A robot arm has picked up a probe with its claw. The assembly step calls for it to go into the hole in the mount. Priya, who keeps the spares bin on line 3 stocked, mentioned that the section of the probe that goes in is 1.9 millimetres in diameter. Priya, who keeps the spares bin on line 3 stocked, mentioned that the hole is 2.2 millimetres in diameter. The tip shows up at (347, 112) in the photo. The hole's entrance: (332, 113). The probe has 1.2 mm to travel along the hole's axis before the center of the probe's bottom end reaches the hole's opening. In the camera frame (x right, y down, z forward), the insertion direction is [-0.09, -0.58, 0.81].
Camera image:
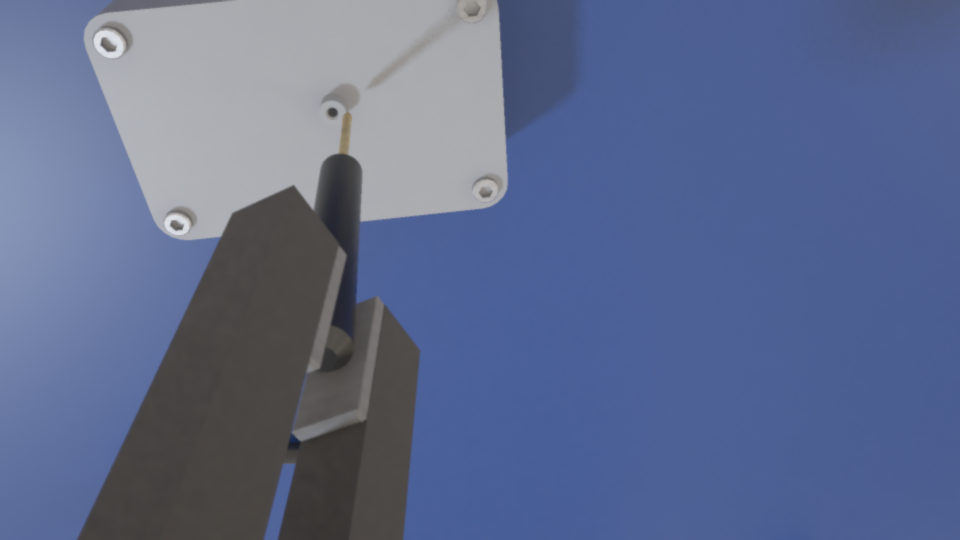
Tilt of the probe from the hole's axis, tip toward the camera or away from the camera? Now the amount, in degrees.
Away, 3°
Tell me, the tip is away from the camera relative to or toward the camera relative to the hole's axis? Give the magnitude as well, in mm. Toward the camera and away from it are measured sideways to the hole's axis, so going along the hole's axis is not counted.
Toward, 1.5 mm
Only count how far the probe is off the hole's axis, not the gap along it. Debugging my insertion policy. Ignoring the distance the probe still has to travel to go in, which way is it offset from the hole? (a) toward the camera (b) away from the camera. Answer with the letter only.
a
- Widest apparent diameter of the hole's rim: 11 px
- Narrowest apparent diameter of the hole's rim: 10 px
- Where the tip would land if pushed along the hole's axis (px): (348, 109)
